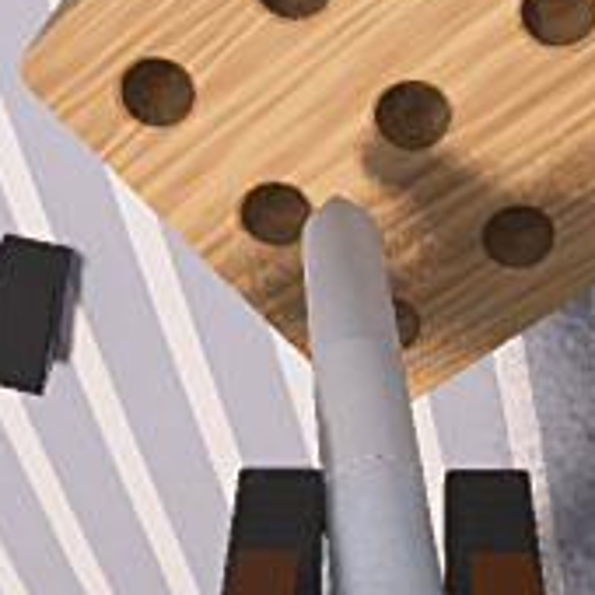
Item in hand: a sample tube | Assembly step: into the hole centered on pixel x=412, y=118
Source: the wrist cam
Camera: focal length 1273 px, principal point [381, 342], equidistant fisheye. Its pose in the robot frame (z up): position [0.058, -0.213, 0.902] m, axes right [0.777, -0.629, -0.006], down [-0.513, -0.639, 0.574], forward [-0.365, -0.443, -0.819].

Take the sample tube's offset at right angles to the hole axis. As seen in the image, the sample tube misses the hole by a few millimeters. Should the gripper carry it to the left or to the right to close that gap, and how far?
To the right, 12 mm
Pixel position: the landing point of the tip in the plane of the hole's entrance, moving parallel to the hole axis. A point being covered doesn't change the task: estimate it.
[342, 126]
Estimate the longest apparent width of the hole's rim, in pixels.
77
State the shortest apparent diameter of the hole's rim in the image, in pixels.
69
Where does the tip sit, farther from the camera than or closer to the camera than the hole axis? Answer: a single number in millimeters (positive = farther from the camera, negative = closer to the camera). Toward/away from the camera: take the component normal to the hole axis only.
2
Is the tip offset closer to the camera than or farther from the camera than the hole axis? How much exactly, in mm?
2 mm farther
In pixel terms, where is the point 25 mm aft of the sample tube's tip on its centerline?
[347, 291]
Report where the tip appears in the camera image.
[336, 202]
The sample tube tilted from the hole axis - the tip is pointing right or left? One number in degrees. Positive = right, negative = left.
-6
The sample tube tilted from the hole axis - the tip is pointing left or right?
left
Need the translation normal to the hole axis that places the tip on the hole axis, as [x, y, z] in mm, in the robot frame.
[10.3, -6.3, 0.0]
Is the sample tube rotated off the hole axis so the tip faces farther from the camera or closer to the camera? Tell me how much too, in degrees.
0°
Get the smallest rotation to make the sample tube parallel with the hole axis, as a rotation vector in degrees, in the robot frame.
[-3, -4, 0]
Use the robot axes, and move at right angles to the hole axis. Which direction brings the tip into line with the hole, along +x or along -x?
+x
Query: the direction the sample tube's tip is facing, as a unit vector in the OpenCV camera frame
[-0.09, -0.57, 0.82]
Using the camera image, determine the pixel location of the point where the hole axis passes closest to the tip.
[415, 193]
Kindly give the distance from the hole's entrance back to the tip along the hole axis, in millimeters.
27
